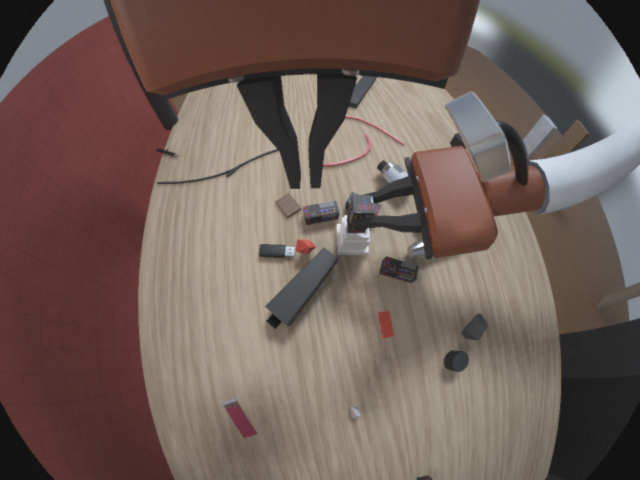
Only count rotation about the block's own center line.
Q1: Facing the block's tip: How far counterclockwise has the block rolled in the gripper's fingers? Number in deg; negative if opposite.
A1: 0
